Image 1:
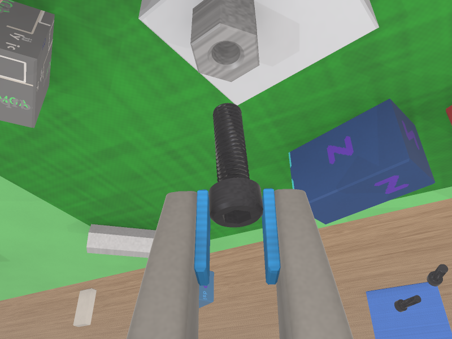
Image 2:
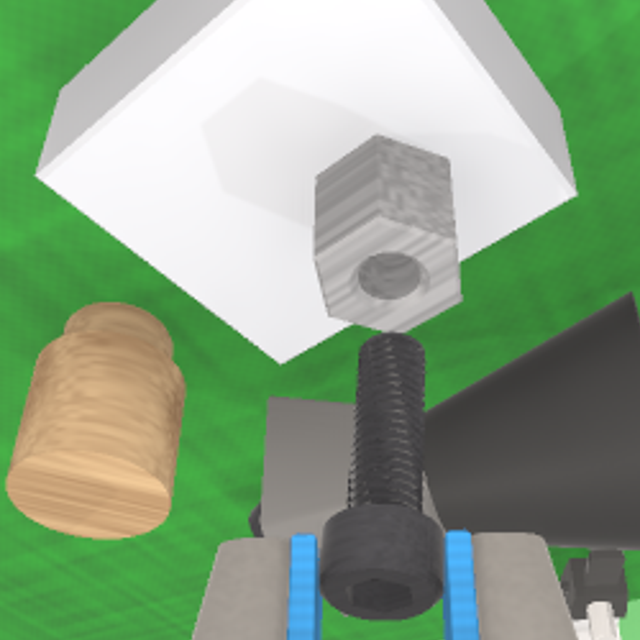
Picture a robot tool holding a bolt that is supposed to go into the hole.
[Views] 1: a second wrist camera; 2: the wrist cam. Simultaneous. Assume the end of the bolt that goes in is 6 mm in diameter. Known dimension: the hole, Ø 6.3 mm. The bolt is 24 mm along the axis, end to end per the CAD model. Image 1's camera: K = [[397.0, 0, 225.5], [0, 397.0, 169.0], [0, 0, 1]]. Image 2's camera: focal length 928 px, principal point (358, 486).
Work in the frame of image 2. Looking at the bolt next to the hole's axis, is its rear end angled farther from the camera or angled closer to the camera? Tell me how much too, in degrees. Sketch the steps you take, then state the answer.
If it were straight, the bolt would be seen about 48° from end-on
It's seen about 47° from end-on
Its rear end leans 48 - 47 = 1° closer to the camera, so its tip points farther from the camera
Answer: closer, 1°
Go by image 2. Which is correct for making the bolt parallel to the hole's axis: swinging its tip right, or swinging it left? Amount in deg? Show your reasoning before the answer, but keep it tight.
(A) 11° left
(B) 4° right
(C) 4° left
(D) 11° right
Tip at (392, 353)
20 mm back along its center line: (382, 550)
If it were straight, that would be at (399, 551)
The difference has a component of 17.0 px left
At about 13.27 px/mm, that's 17.0 / 13.27 = 1.3 mm
Its rear end leans asin(1.3 / 20) = 4° that way, so its tip points right
Answer: C
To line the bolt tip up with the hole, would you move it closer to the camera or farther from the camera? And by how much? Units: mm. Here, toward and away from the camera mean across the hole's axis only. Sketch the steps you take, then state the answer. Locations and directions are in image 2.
Image 2: tip at (392, 353), hole at (389, 283)
Image 1: tip at (227, 112), hole at (225, 56)
Let g be the gap along the axis, d the offset away from image 2's camera, and s the offset to the right in image 2
s ≈ 0.0 mm
In image 2 it looks 6.1 mm out along the axis: 0.69 g + 0.73 d = 6.1
In image 1 it looks 11.0 mm out along the axis: 0.64 g - 0.77 d + 0.04 s = 11.0
Solving: g = 12.7 mm, d = -3.7 mm
Answer: farther, 3.7 mm
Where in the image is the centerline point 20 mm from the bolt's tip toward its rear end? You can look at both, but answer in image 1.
(235, 197)
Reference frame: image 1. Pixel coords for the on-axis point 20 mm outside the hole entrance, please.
(226, 127)
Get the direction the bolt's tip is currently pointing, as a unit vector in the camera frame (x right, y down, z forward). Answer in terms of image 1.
[-0.07, -0.83, 0.55]
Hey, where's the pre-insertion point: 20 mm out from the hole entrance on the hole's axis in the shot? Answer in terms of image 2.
(395, 445)
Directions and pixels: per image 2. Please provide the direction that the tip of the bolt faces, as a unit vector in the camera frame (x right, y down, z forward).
[0.06, -0.82, 0.57]
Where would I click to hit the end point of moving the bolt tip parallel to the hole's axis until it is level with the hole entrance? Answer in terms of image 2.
(389, 253)
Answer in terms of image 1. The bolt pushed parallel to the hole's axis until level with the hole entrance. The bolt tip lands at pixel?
(226, 69)
